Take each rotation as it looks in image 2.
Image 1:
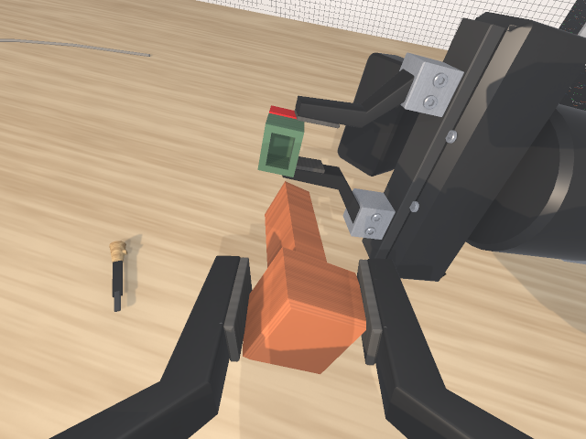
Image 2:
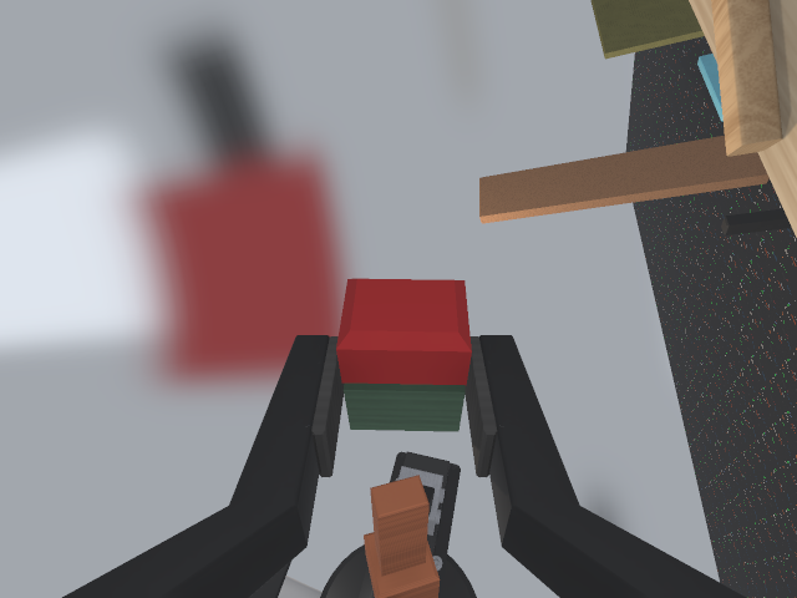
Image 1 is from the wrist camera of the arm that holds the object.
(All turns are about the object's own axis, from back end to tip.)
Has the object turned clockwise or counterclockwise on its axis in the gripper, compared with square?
counterclockwise
